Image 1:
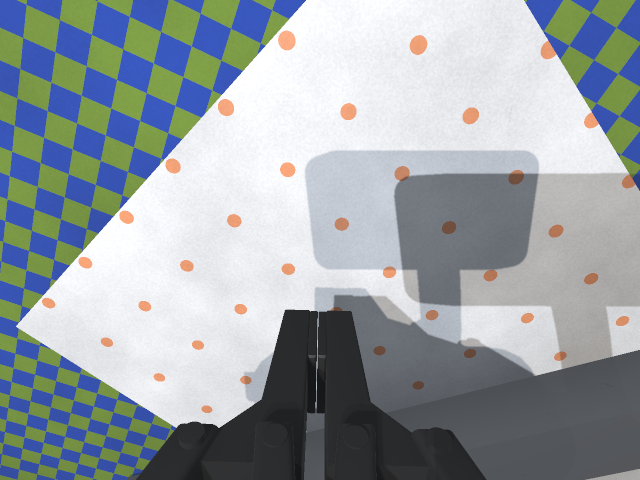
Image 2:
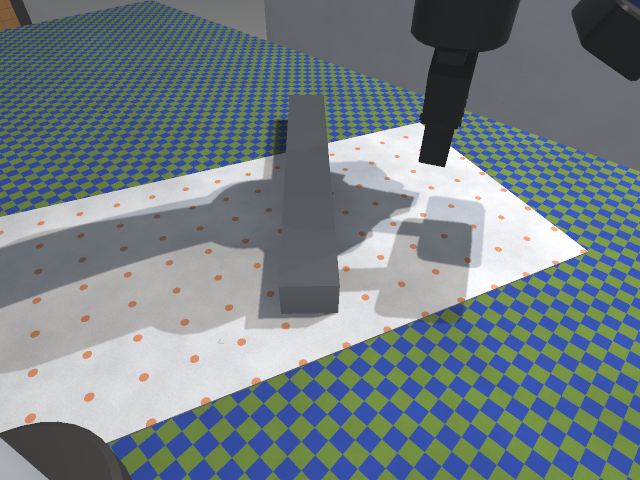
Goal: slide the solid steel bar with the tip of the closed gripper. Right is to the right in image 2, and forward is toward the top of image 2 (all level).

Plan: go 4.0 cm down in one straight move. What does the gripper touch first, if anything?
The table
